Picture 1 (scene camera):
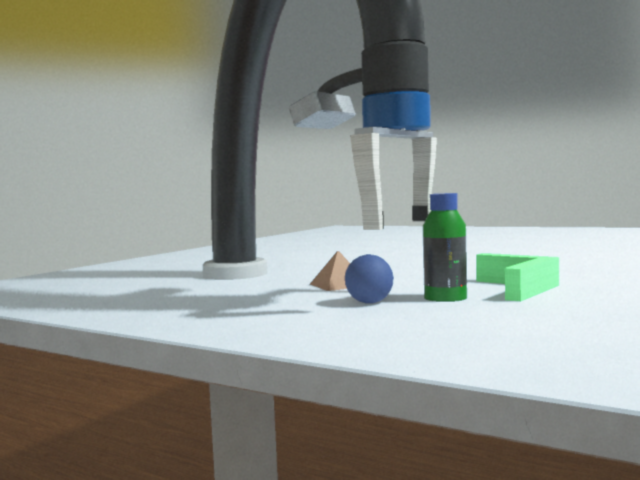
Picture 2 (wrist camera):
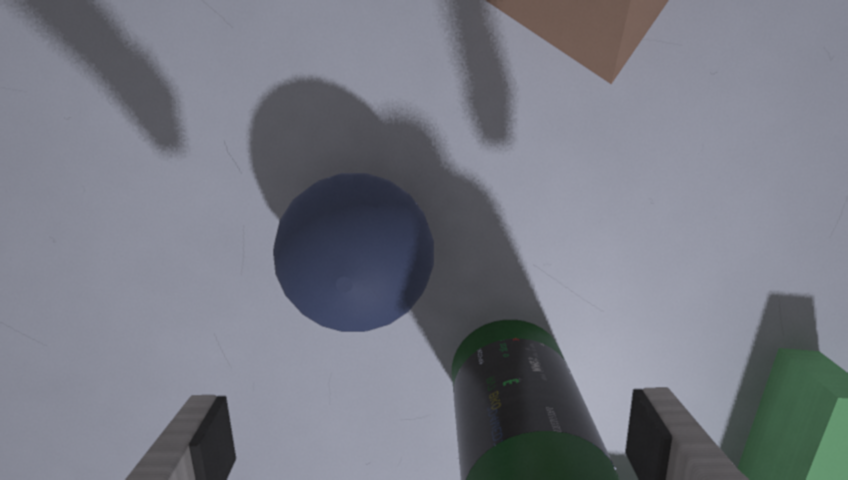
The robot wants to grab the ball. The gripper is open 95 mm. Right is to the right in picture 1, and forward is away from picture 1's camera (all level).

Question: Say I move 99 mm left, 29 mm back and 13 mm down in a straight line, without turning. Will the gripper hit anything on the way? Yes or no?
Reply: No
